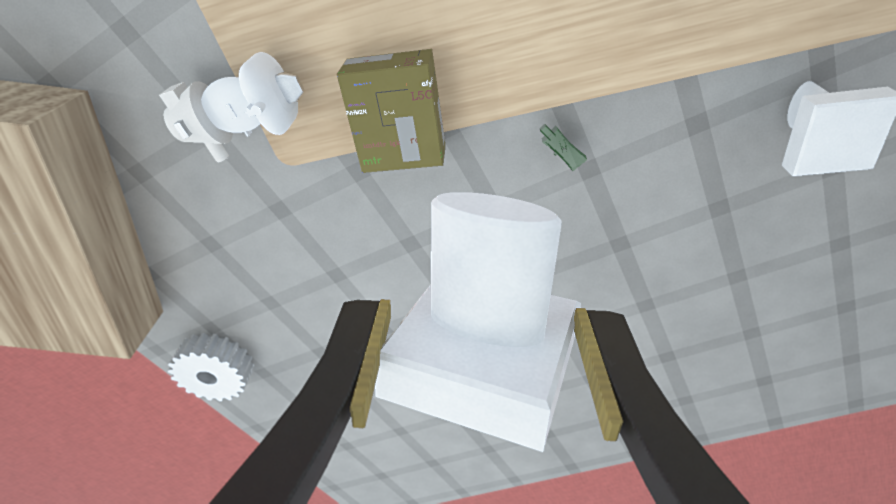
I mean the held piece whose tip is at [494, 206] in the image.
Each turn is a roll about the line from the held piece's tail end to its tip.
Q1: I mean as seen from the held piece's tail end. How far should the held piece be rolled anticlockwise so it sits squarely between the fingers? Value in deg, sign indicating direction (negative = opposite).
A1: -19

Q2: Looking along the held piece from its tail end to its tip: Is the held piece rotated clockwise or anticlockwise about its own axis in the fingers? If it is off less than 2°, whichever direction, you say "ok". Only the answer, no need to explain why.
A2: anticlockwise

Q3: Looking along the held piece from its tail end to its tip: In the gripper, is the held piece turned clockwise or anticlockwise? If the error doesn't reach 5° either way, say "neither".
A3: anticlockwise
